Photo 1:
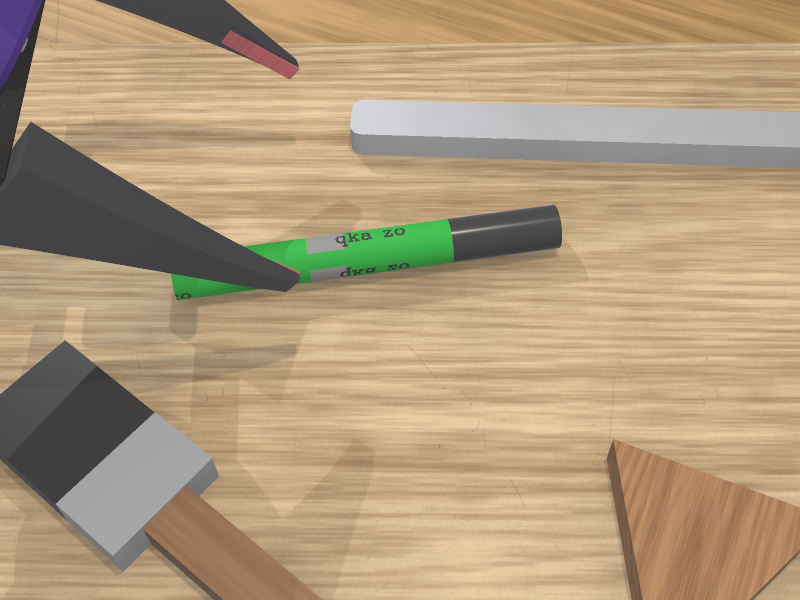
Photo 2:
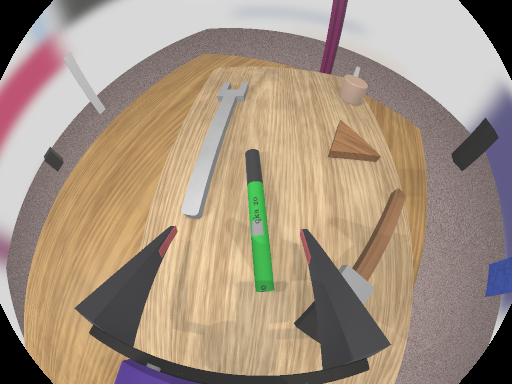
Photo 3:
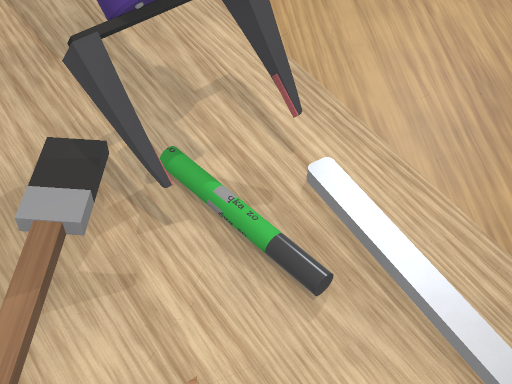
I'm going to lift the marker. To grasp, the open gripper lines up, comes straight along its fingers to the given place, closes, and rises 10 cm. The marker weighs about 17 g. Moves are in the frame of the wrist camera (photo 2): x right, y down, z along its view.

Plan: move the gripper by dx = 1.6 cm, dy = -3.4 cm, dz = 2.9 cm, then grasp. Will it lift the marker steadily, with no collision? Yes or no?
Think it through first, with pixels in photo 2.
Open fingertips: (205, 186) and (310, 186)
Their height above the table: 2.6 cm
Way in: clear.
Between the pads: nothing. They close 1.0 cm to the side of it.
Answer: No

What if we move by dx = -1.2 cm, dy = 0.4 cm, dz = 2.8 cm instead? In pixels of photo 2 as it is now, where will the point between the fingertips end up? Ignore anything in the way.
(225, 229)

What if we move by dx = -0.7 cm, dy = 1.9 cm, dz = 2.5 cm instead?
(232, 246)

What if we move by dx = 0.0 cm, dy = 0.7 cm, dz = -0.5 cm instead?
(234, 243)
